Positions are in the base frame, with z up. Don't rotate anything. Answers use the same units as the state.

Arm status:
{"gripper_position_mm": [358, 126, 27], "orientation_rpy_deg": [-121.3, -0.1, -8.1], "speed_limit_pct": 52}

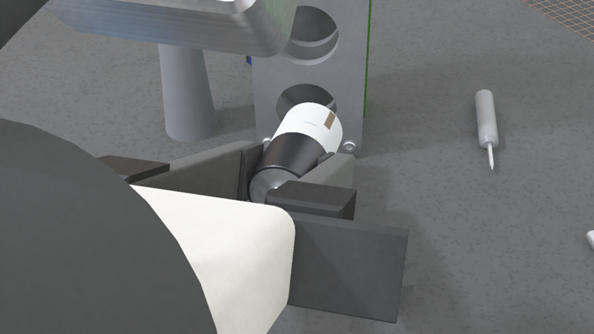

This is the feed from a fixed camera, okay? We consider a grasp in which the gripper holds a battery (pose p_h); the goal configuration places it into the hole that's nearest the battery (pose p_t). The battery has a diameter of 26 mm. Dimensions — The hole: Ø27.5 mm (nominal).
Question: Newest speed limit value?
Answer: 52%
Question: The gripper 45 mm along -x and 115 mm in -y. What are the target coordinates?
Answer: [313, 11, 27]
